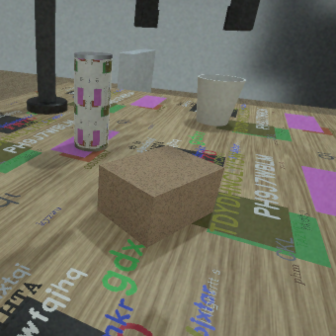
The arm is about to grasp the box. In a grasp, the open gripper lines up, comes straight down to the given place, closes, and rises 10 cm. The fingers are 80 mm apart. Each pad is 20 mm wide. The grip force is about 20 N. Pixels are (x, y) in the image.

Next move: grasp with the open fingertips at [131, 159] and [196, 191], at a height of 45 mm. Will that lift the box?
Yes
